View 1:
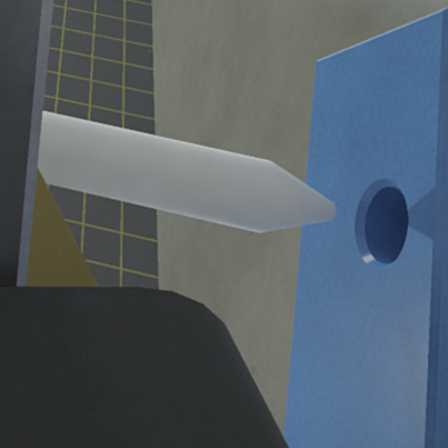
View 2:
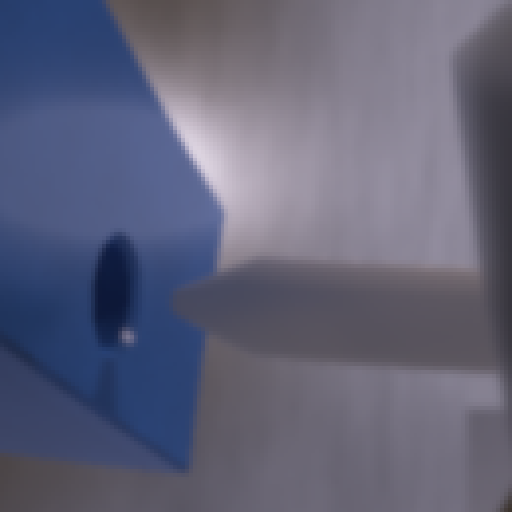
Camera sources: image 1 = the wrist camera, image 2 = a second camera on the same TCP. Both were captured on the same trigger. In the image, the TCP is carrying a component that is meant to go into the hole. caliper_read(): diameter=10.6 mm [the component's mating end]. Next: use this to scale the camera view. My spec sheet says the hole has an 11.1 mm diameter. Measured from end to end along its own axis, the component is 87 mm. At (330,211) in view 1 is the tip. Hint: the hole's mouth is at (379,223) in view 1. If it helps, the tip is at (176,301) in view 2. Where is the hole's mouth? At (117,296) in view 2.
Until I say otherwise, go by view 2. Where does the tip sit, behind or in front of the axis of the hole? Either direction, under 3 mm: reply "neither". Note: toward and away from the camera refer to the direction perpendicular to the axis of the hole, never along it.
neither
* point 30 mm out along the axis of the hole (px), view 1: (169,176)
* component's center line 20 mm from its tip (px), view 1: (191,180)
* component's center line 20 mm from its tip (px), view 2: (359,314)
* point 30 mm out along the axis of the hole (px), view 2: (388,313)
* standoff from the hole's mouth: 7 mm
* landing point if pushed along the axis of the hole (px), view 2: (117,297)
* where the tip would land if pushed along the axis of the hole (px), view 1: (380,222)

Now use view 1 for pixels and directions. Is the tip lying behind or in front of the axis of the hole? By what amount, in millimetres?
0 mm
